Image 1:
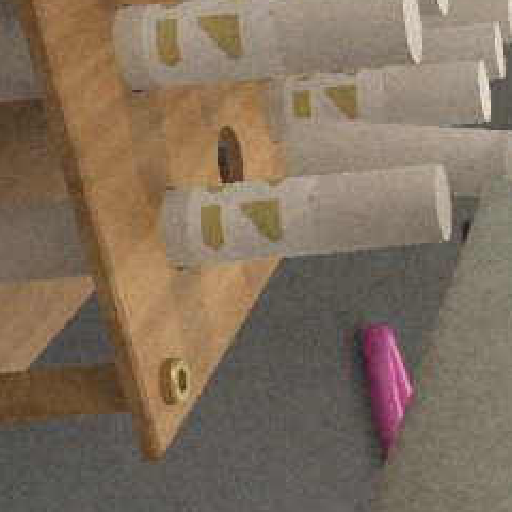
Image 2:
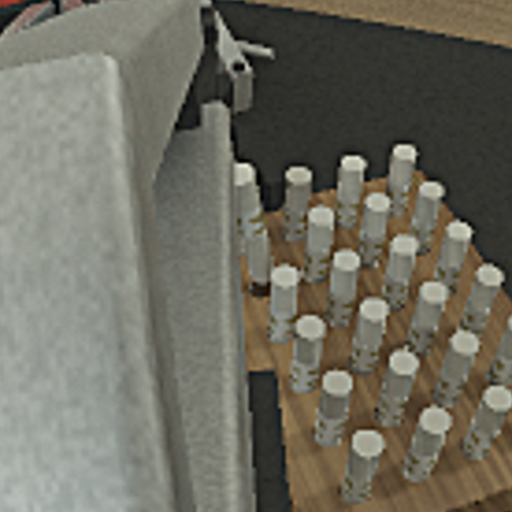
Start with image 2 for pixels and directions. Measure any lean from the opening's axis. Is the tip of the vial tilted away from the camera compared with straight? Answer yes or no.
yes
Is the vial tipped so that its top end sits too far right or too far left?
left
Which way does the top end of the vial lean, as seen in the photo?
Left
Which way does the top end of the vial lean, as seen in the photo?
Left
